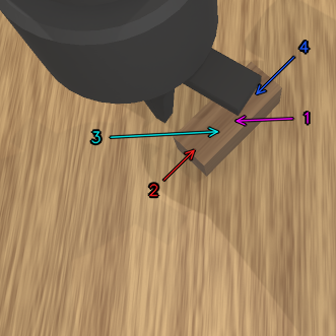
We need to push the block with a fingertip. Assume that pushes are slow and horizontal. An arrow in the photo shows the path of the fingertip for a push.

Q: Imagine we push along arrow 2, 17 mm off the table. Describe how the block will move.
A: It slides along with almost no turn.
